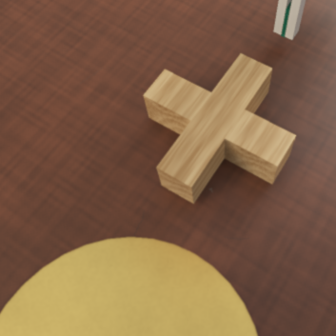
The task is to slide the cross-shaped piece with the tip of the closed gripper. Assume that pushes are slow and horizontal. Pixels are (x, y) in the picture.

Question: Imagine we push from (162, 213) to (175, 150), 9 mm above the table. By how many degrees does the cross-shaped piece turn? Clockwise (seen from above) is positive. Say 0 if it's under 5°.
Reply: 12
